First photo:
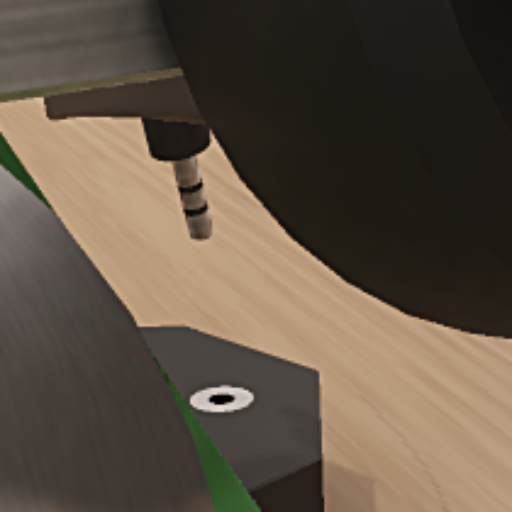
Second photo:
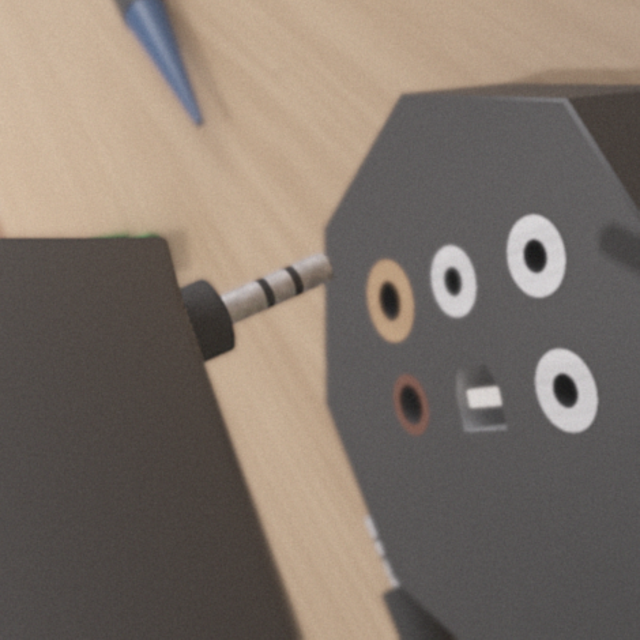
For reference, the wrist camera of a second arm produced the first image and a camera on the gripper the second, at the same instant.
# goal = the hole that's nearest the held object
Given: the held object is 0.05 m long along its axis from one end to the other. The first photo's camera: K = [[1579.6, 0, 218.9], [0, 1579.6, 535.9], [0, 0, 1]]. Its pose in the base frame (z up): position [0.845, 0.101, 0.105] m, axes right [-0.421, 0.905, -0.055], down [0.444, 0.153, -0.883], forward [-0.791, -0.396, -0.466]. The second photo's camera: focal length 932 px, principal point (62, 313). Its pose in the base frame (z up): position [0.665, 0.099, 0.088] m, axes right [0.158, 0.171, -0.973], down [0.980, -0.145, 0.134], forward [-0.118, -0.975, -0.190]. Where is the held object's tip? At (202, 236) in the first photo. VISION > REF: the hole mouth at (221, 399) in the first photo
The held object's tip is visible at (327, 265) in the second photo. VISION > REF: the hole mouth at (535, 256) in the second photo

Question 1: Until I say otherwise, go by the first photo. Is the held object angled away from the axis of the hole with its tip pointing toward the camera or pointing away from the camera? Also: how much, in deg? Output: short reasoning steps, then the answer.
If it were straight, the held object would be seen about 73° from end-on
It's seen about 61° from end-on
Its back end leans 73 - 61 = 12° toward the camera, so its tip points away from the camera
So: 12° away

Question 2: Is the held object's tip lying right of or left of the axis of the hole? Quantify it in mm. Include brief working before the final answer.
Tip at (202, 236), hole at (221, 399)
Gap along the axis ≈ 23.4 mm
Pushed straight in, it lands at (212, 390)
Its miss has a component of 9.0 px left
Scale that way ≈ 6.85 px/mm
Offset = 9.0 / 6.85 = 1.3 mm
So: 1.3 mm left

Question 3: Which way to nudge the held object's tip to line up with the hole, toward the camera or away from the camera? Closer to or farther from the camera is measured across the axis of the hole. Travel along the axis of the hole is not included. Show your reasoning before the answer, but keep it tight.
The first photo: tip at (202, 236), hole at (221, 399)
The second photo: tip at (327, 265), hole at (535, 256)
Let g be the gap along the axis, d the offset away from the first photo's camera, and s the offset to the right in the first photo
s ≈ -1.3 mm
In the first photo it looks 22.9 mm out along the axis: 0.92 g + 0.39 d = 22.9
In the second photo it looks -2.1 mm across the axis (down is positive): -0.84 d - 0.54 s = -2.1
Solving: g = 23.5 mm, d = 3.3 mm
So: Toward

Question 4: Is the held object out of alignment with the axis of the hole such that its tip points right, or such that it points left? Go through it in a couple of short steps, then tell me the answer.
Tip at (202, 236)
10 mm back along its center line: (187, 172)
If it were straight, that would be at (198, 165)
The difference has a component of 11.4 px left
At about 7.32 px/mm, that's 11.4 / 7.32 = 1.6 mm
Its back end leans asin(1.6 / 10) = 9° that way, so its tip points right
So: Right
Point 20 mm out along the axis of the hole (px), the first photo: (213, 266)
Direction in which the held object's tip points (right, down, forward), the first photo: [0.20, 0.75, 0.63]
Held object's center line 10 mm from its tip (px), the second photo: (248, 300)
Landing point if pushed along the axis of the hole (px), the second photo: (515, 240)

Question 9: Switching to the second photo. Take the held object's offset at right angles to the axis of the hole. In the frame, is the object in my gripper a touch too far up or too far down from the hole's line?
up

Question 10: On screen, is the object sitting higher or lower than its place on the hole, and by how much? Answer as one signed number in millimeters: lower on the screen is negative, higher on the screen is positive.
+2.1 mm
